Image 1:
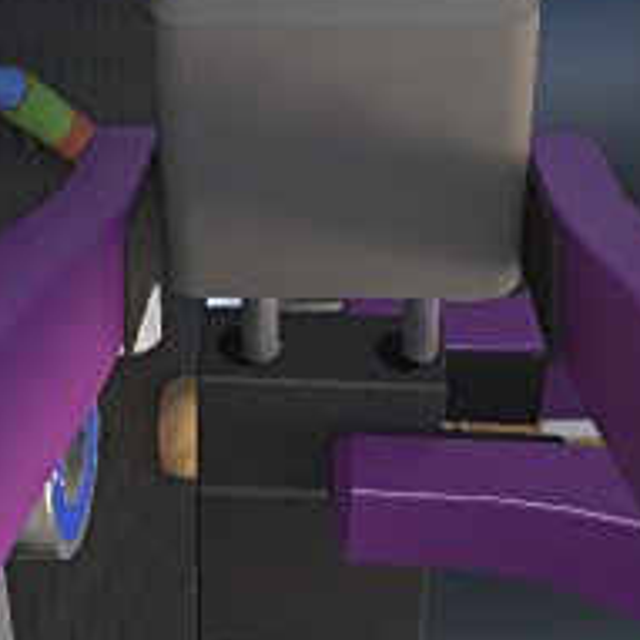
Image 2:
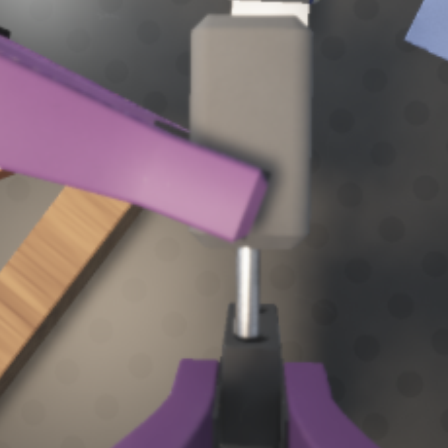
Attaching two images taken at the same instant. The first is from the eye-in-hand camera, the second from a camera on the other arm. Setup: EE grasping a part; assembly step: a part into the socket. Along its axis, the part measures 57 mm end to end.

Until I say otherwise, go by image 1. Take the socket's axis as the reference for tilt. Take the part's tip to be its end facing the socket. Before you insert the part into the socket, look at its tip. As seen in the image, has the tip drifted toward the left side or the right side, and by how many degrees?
The right side, 2 degrees
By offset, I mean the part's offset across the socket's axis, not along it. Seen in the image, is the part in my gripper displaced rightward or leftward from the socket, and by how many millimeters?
Rightward, 2 mm
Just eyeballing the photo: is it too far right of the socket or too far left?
It's too far right.
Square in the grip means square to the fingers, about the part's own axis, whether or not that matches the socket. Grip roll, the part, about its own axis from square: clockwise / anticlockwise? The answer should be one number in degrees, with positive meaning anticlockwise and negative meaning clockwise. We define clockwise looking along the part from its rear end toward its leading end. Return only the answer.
1
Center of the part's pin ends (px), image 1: (340, 350)
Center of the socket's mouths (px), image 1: (322, 345)
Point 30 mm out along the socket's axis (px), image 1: (331, 148)
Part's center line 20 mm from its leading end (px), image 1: (341, 221)
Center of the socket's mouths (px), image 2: (252, 322)
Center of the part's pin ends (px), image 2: (246, 322)
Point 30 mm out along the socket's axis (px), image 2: (254, 171)
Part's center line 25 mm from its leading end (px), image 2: (248, 194)
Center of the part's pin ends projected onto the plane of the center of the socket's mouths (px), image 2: (246, 325)
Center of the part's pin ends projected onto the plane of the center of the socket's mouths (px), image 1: (339, 353)
